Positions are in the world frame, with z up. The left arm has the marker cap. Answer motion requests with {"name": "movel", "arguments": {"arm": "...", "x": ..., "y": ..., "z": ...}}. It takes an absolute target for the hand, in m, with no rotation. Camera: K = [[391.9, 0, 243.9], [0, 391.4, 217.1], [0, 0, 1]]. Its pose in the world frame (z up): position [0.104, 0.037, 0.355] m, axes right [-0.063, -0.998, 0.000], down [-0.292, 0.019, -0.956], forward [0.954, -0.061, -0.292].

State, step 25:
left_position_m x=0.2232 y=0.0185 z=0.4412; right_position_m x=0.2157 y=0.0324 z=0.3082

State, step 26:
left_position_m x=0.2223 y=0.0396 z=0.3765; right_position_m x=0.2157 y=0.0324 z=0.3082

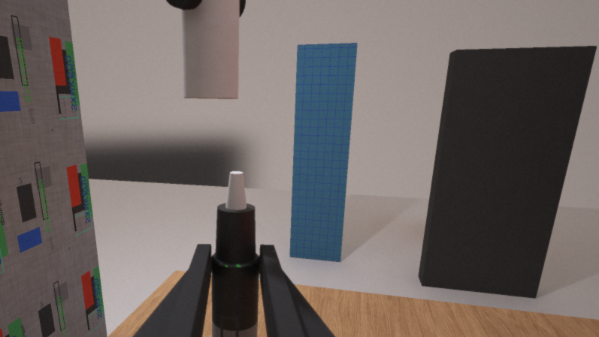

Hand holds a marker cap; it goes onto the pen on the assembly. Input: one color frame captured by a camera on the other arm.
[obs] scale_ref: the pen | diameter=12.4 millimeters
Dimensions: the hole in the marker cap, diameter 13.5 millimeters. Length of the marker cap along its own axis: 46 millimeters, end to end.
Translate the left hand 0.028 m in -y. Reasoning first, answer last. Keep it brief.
Now at x=0.2223 y=0.0396 z=0.3765
Move by x=0.0000 y=-0.0280 z=0.0000
x: 0.2223 + 0.0000 = 0.2223
y: 0.0396 - 0.0280 = 0.0116
z: 0.3765 + 0.0000 = 0.3765
Answer: {"name": "movel", "arguments": {"arm": "left", "x": 0.2223, "y": 0.0116, "z": 0.3765}}
